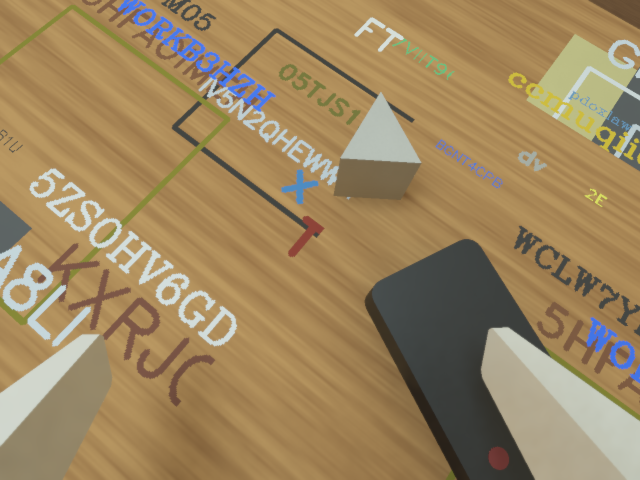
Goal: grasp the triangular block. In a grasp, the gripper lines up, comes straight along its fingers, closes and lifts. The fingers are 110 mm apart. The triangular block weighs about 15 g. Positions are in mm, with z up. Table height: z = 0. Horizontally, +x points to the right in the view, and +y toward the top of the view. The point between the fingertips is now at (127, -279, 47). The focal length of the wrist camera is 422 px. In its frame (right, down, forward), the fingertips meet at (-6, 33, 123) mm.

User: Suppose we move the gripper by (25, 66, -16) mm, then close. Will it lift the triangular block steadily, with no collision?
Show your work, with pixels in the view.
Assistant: Open fingertips: (221, 176) and (509, 176)
Their height above the table: 30 mm
Way in: clear.
The fingers overlap it by 1 mm from their tips.
They meet a corner or a slope.
That's too steep for friction to hold.
Answer: No.

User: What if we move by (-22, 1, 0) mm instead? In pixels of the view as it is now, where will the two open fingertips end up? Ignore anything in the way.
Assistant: (28, 351) and (410, 344)
